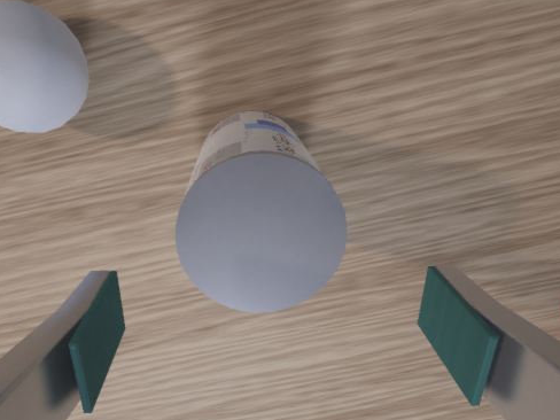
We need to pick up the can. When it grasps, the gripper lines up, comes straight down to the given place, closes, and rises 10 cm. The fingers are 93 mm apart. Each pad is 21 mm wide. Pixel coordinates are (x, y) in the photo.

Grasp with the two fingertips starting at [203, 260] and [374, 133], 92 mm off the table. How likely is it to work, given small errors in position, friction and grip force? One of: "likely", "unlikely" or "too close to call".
too close to call
